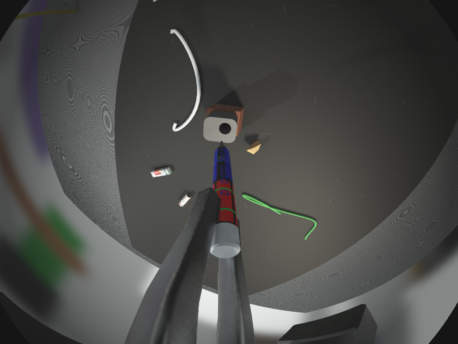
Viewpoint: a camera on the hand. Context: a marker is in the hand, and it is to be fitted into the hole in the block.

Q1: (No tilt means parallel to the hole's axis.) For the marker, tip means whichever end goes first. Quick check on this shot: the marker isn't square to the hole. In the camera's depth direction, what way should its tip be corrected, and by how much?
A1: Toward the camera, 4.0°
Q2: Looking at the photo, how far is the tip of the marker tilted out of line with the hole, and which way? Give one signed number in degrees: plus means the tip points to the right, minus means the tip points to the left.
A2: -5.7°
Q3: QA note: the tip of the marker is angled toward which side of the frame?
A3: Left
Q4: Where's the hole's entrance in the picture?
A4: (225,128)
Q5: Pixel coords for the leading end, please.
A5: (221,141)
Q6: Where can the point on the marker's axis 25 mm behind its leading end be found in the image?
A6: (221,150)
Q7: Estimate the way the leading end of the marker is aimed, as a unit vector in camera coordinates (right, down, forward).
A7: [-0.05, -0.53, 0.85]
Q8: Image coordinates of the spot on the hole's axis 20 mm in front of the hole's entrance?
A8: (223,134)
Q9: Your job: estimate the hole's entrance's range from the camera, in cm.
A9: 21.8 cm
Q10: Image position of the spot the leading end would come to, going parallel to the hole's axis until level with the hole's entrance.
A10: (224,128)
